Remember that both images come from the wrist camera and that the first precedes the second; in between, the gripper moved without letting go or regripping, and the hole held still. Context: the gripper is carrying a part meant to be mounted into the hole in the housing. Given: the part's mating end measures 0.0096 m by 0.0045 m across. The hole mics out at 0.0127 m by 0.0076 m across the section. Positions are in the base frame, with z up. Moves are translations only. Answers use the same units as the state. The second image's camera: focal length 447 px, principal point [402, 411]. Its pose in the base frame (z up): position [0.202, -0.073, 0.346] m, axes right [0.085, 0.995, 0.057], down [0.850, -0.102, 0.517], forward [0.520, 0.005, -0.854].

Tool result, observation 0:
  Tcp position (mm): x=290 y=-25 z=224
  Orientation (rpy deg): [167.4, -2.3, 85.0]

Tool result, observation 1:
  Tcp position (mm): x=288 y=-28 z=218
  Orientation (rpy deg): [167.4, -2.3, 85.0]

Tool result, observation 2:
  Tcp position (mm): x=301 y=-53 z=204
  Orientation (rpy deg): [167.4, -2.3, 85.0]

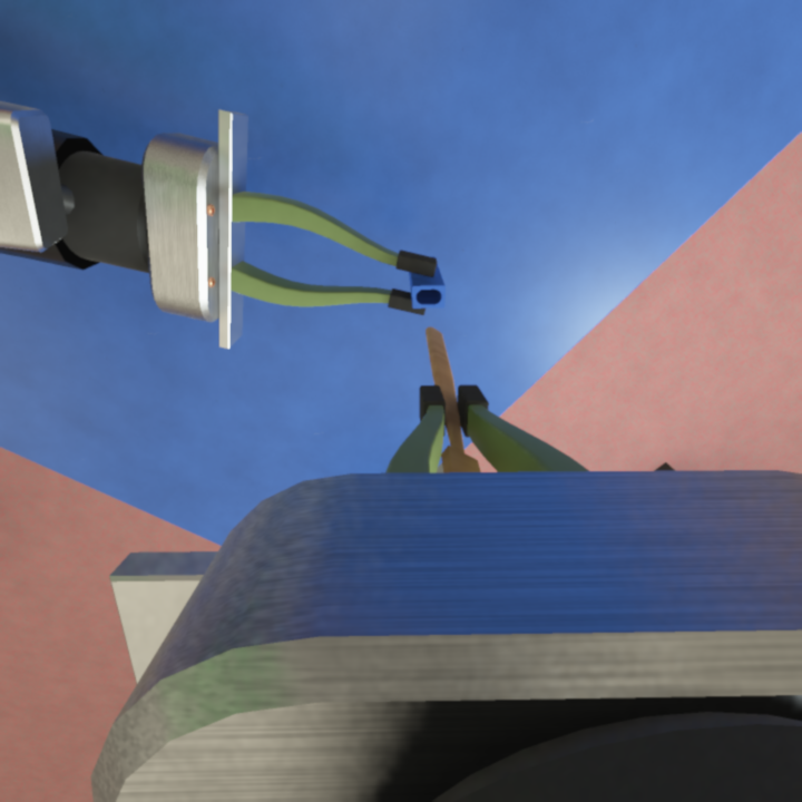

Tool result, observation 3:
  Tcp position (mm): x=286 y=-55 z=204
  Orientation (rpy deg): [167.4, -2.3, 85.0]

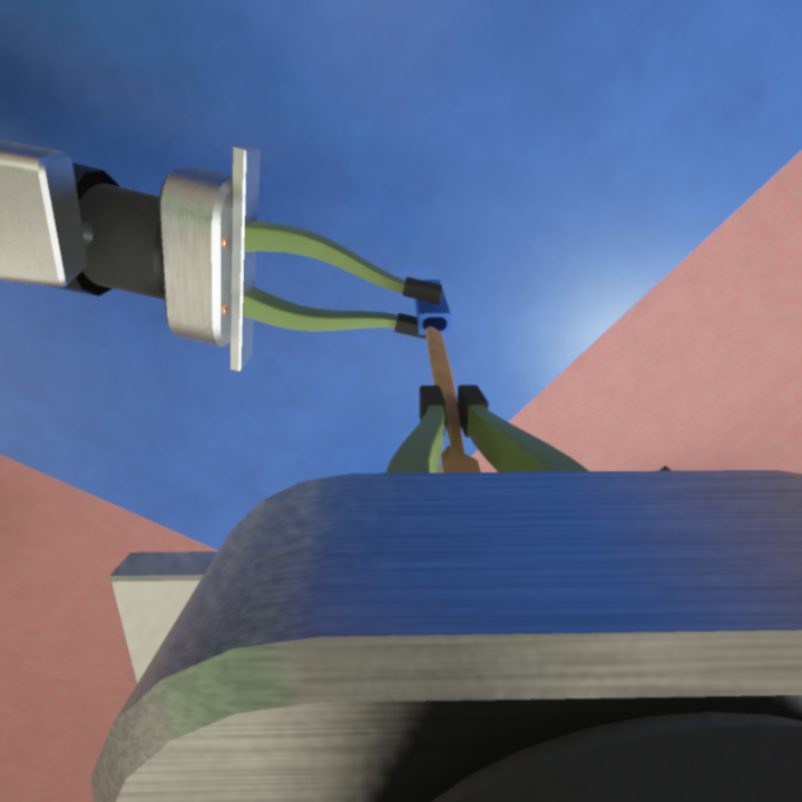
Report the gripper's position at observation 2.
x=301 y=-53 z=204
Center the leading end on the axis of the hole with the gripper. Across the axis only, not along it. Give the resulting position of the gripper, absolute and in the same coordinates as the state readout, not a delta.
x=283 y=-54 z=204
